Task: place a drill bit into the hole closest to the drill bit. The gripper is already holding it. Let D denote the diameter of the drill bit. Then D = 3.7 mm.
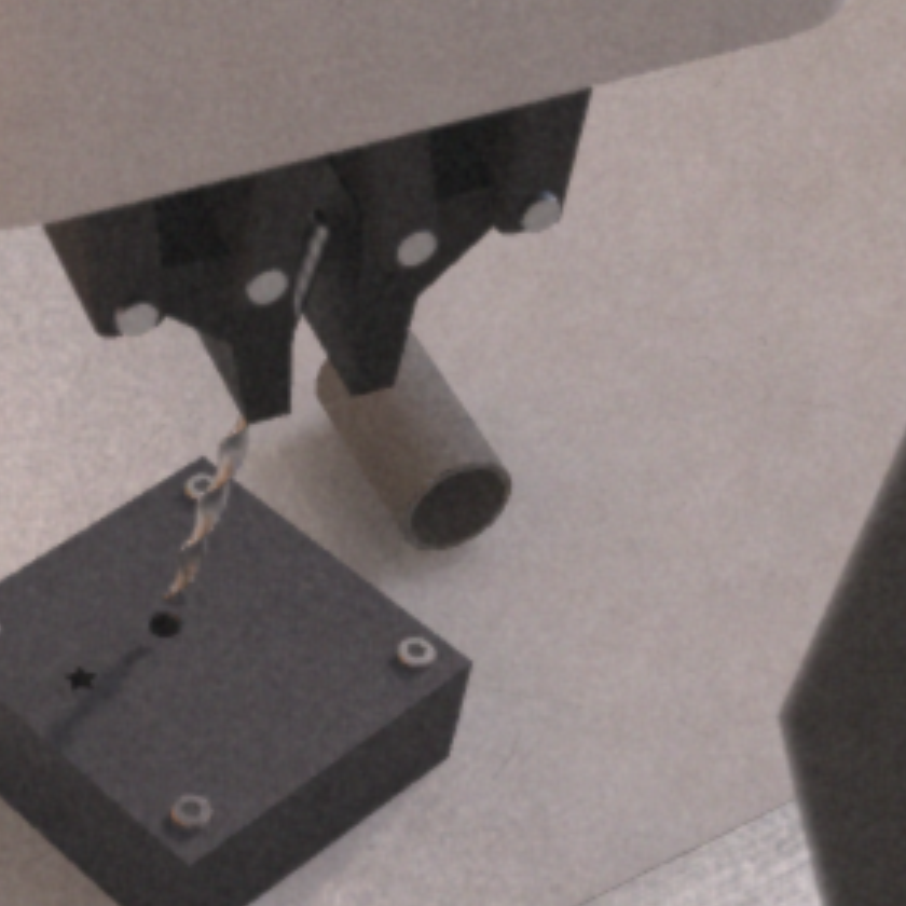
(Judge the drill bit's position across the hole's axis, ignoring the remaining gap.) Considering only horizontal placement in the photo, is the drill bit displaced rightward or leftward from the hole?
It's displaced rightward.

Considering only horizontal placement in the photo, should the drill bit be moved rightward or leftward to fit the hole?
It should be moved leftward.

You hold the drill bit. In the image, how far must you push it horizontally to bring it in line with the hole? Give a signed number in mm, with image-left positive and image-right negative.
+0.8 mm

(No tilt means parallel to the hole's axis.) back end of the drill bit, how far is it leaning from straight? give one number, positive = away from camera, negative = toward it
+5.5°

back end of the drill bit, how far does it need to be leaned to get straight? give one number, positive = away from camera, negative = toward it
-5.5°

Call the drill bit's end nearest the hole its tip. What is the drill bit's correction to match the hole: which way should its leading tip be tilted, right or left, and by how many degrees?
Right, 11.6 degrees

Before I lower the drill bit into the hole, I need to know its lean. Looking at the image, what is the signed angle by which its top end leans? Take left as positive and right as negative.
-11.6°
